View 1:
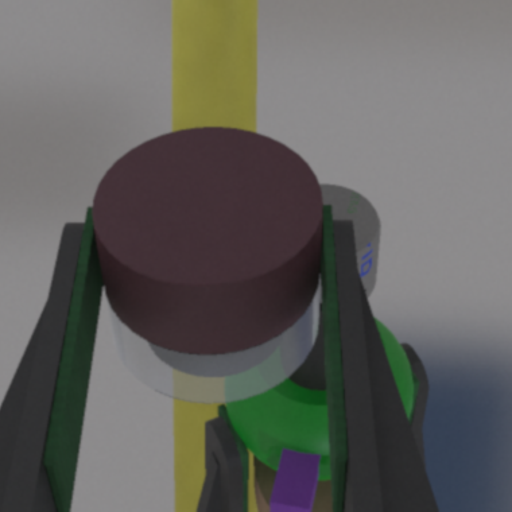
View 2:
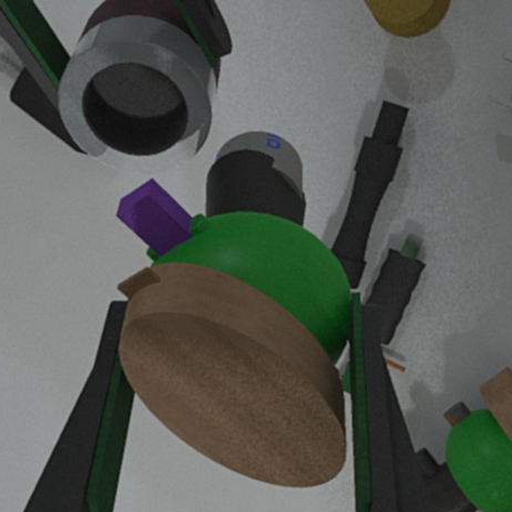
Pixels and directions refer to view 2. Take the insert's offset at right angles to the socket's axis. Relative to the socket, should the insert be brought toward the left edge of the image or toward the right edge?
It should be brought toward the left edge.
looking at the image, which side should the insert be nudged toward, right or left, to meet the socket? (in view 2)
left
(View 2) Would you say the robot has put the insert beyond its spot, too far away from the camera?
Yes
